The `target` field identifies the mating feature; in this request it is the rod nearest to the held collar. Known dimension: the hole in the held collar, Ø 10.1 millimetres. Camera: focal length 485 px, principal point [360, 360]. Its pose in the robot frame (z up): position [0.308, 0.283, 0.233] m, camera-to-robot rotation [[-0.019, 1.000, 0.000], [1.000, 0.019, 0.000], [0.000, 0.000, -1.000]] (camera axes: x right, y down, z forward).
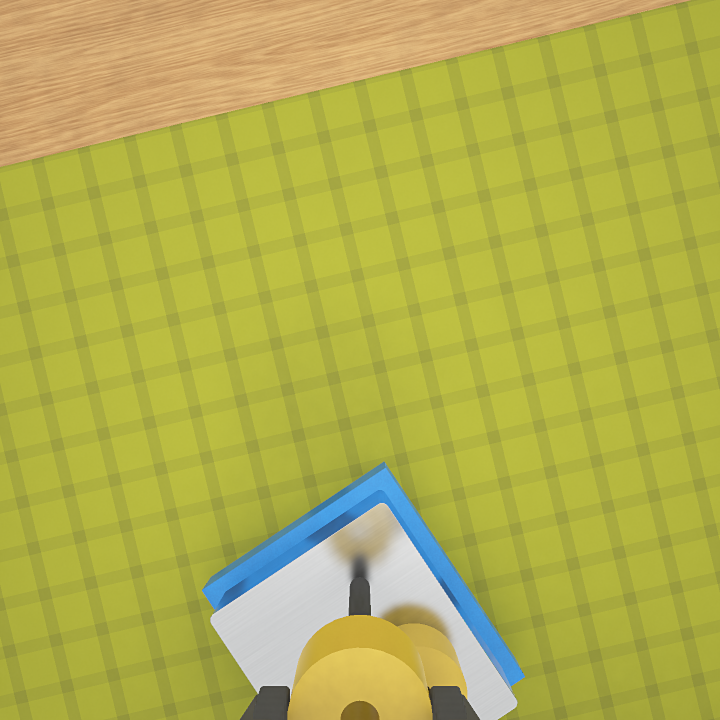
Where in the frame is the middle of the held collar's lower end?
[360, 678]

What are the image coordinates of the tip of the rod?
[359, 621]

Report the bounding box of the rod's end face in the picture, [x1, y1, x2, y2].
[348, 610, 371, 633]

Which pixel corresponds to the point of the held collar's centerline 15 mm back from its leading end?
[360, 716]

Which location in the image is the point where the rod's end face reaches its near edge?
[359, 610]

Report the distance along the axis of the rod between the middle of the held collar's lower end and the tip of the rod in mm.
33.0 mm

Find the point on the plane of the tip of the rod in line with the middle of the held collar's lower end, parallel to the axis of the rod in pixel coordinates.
[360, 617]

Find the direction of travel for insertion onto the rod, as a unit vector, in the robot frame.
[0.00, 0.00, -1.00]

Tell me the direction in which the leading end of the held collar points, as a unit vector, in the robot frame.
[0.00, 0.00, -1.00]

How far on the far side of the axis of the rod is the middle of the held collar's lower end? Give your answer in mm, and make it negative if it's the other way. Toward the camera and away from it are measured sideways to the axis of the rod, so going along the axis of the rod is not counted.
-1.4

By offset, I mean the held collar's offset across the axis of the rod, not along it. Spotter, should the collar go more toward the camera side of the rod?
No

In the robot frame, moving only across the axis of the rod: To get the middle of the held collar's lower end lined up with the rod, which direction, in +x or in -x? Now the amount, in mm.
+x, 1.4 mm
